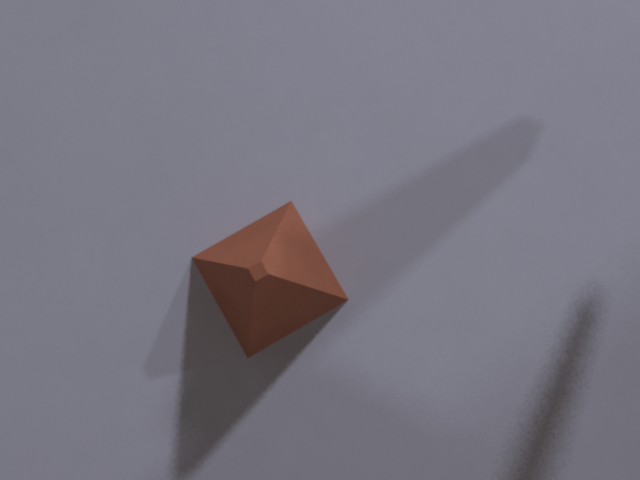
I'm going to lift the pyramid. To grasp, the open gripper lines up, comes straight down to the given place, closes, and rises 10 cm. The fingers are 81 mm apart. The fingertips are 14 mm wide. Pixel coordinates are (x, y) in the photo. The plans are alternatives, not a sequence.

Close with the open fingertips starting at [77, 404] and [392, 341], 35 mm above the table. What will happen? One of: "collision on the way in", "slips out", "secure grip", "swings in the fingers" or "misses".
misses

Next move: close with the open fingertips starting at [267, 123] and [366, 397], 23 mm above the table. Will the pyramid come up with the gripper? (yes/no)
no
